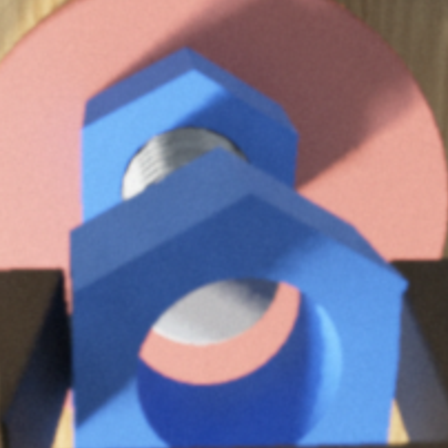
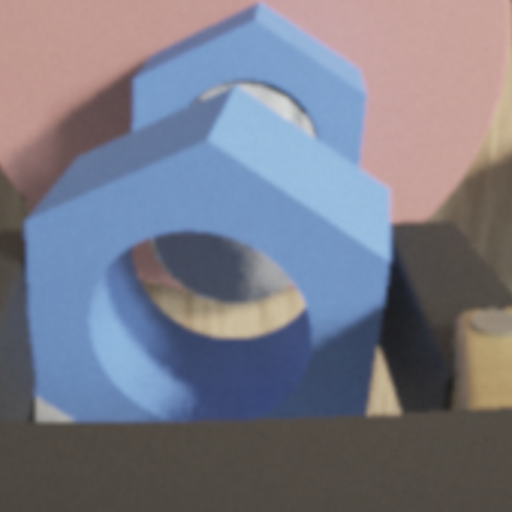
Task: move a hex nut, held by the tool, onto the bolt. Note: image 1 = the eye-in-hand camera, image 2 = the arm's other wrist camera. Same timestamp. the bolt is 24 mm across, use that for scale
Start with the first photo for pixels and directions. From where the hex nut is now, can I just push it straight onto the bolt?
Not yet. Tilt the hex nut's back end 5° to the left, pivoting on its leading end. Then push it straight on.
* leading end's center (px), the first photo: (212, 303)
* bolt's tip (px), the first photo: (205, 276)
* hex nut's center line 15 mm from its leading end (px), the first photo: (232, 353)
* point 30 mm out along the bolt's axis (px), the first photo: (226, 388)
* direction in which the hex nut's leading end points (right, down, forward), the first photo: [-0.19, -0.33, 0.93]
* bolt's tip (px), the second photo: (232, 228)
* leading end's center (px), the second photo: (226, 253)
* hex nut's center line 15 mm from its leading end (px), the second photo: (207, 310)
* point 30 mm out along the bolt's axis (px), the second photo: (214, 331)
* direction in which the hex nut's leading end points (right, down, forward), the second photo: [0.15, -0.36, 0.92]
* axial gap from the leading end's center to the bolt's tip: 8.6 mm
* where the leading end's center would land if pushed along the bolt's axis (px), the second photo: (231, 228)
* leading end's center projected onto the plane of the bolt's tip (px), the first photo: (206, 276)

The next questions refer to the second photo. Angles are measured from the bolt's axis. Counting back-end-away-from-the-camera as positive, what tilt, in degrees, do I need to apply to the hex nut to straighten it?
-3 degrees

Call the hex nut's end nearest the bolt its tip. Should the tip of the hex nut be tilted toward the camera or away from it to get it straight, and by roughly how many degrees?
Away from the camera, 3°
